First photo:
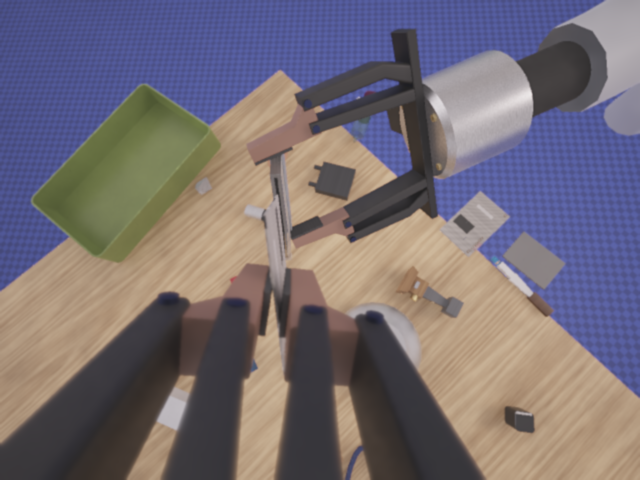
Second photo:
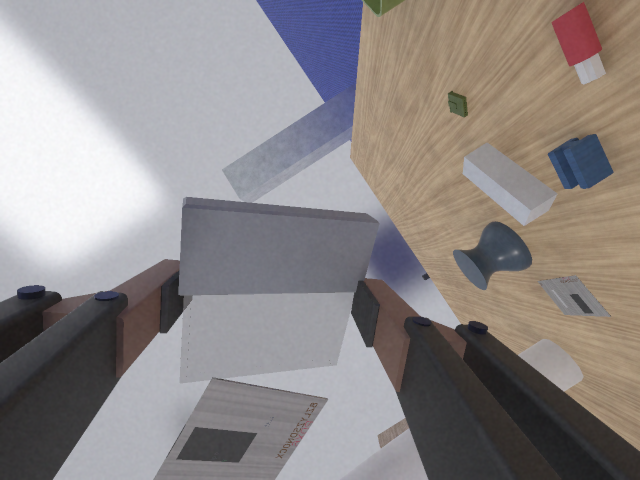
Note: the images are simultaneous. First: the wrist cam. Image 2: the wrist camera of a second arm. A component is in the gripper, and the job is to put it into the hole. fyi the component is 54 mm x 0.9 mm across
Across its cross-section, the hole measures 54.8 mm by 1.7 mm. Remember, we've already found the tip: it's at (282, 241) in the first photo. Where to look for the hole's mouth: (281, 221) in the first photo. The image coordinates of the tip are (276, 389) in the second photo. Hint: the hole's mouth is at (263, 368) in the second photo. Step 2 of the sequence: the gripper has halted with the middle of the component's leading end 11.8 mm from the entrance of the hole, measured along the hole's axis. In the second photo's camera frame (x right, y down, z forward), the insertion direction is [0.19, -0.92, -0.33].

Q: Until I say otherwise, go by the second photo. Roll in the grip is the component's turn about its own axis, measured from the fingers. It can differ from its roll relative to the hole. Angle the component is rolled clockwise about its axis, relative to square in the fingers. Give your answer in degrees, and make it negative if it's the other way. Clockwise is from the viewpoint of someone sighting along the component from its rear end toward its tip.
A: -13
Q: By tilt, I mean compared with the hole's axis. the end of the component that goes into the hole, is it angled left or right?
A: right
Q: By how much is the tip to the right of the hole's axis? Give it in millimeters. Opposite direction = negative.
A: 6.2
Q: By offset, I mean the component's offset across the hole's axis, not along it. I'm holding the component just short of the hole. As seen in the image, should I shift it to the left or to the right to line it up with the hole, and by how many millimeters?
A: To the left, 6.2 mm
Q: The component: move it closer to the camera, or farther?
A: Closer
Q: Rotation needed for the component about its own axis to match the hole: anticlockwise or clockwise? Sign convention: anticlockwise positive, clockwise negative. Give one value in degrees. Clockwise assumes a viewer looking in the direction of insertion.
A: 0
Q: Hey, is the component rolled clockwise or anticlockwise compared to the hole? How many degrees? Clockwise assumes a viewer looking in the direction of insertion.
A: 0 degrees
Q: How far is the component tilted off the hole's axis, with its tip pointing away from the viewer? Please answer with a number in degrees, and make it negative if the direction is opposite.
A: 8
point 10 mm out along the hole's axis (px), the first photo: (281, 230)
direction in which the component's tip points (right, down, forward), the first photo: [-0.09, -0.21, 0.97]
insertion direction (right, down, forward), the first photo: [-0.10, -0.55, 0.83]
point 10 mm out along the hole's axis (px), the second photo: (260, 388)
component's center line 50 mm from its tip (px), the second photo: (220, 478)
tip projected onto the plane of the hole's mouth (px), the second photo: (280, 366)
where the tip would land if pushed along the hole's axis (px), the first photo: (282, 230)
